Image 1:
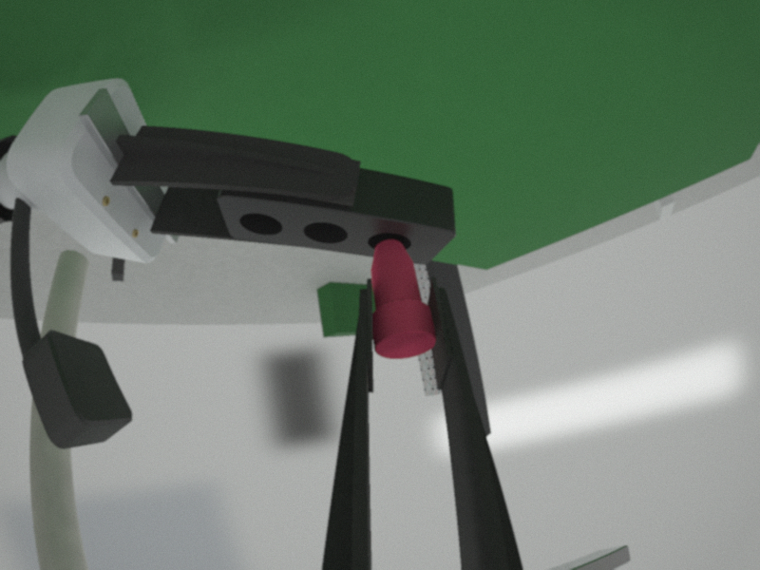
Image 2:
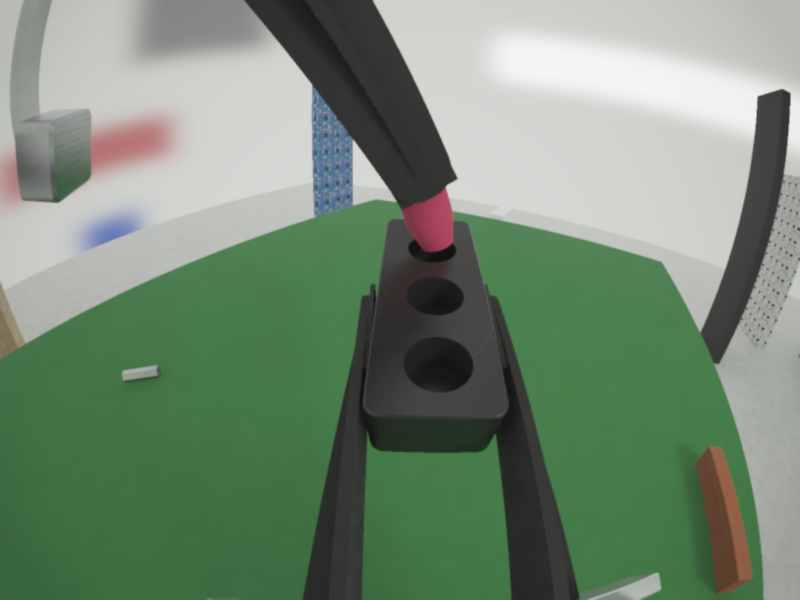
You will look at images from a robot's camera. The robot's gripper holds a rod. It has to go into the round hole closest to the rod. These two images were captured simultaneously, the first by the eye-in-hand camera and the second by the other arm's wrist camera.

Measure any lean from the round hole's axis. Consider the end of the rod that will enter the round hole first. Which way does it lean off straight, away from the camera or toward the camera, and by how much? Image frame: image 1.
Away from the camera, 16.8°
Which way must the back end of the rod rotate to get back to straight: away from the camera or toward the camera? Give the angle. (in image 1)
Away from the camera, 16.8°
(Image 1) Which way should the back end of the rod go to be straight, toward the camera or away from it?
Away from the camera, by 16.8°.
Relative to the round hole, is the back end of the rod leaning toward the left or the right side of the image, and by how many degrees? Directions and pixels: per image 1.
Toward the right side, 9.5 degrees
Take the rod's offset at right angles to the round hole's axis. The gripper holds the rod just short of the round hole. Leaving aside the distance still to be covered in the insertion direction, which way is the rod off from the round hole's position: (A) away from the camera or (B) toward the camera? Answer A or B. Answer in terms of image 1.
A
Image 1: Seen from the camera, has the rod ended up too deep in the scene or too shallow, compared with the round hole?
Too deep
